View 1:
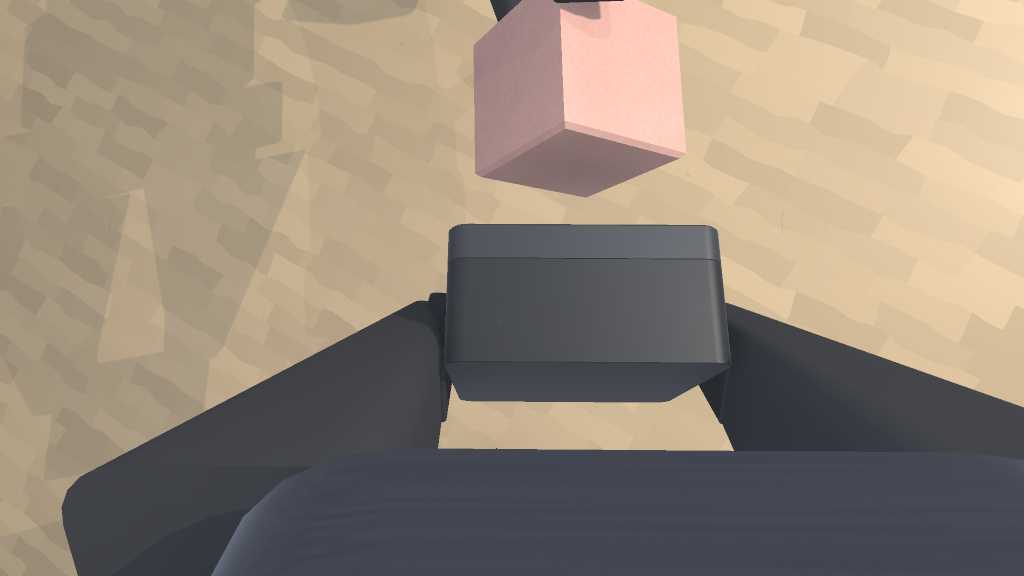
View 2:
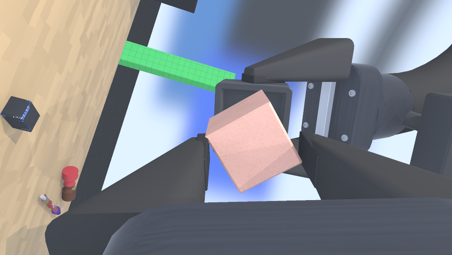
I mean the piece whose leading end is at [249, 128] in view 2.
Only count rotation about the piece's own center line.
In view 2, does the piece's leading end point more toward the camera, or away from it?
away
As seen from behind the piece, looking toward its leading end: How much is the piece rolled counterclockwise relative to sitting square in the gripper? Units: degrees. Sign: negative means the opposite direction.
28
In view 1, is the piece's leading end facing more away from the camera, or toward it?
toward
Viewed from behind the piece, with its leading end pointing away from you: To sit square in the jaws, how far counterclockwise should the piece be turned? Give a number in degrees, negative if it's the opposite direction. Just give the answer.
-28
